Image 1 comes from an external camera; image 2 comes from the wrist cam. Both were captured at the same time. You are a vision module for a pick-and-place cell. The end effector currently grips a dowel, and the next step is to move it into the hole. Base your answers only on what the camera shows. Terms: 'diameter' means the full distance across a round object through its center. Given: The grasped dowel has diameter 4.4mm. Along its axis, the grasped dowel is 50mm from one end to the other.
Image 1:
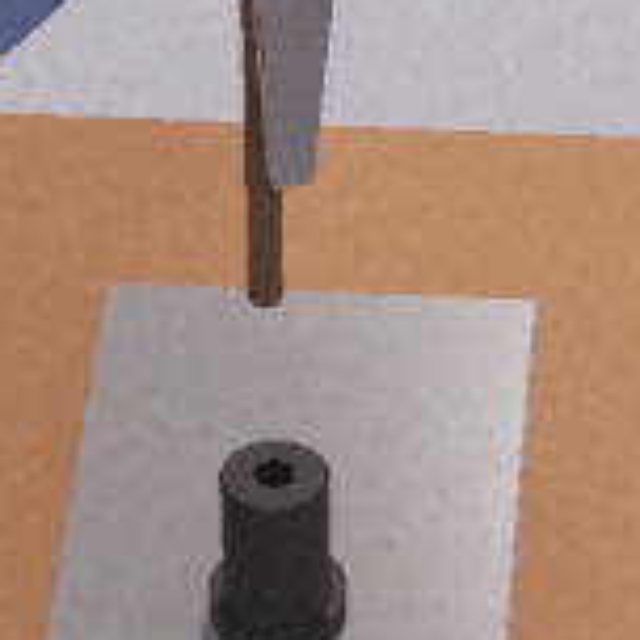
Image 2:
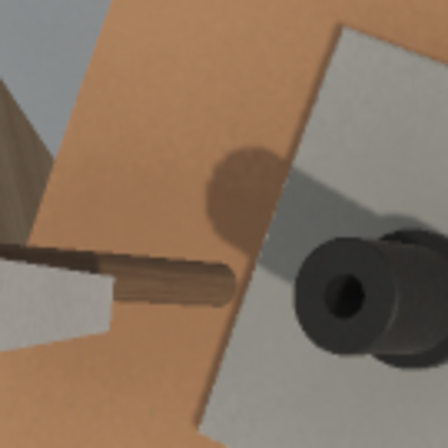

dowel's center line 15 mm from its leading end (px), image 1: (264, 209)

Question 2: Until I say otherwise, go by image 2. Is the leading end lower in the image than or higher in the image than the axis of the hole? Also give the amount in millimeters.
1 mm higher
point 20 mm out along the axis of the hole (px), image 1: (271, 350)
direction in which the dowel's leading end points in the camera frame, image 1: [0.01, 0.65, 0.76]
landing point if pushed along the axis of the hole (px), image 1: (270, 474)

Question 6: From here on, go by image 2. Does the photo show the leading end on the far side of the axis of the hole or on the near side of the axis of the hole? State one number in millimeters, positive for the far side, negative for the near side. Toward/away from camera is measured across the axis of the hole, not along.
0
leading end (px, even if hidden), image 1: (265, 298)

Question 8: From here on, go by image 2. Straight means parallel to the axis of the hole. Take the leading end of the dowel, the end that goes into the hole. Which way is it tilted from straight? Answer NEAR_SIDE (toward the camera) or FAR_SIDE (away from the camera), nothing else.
NEAR_SIDE

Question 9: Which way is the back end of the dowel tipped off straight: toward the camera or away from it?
The back end is tipped away from the camera.
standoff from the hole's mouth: 28 mm
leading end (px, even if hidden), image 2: (221, 285)
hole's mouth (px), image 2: (344, 296)
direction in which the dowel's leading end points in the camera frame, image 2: [0.38, 0.00, 0.93]
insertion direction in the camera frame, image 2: [0.28, -0.02, 0.96]
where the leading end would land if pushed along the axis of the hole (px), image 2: (344, 291)
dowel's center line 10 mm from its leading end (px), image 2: (161, 280)
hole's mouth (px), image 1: (274, 473)
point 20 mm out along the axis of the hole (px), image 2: (261, 292)
